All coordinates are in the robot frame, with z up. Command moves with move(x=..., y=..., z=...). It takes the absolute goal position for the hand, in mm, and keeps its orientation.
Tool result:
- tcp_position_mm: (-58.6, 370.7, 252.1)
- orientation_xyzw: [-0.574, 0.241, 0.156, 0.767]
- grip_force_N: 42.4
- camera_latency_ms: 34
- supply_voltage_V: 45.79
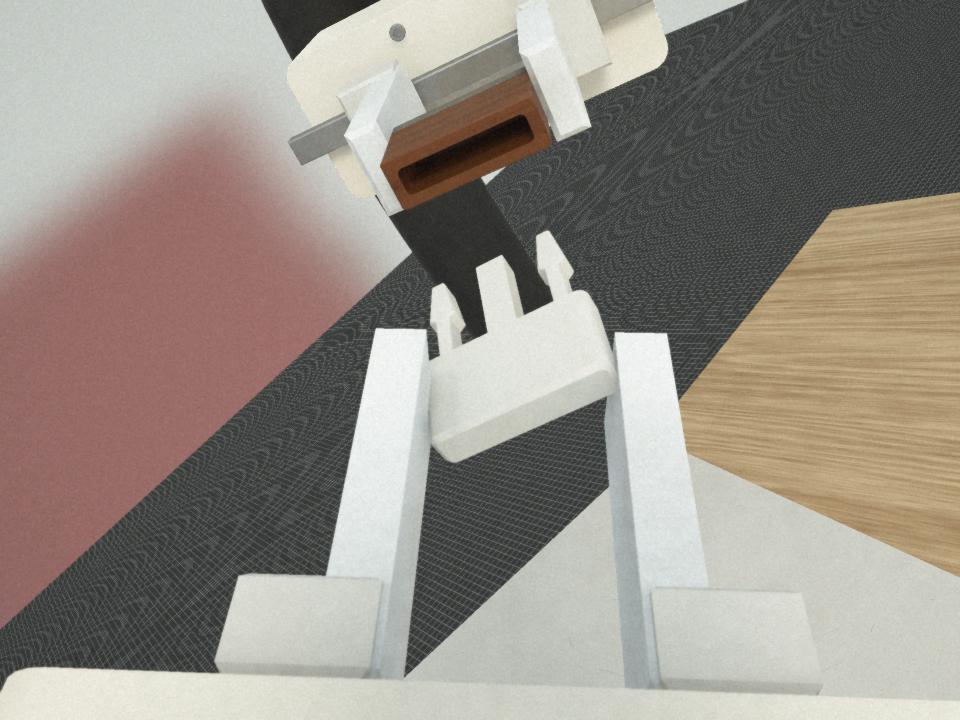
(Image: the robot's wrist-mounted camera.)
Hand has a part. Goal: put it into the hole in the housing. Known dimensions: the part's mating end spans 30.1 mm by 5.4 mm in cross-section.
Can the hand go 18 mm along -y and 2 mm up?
move(x=-58.6, y=352.7, z=254.1)
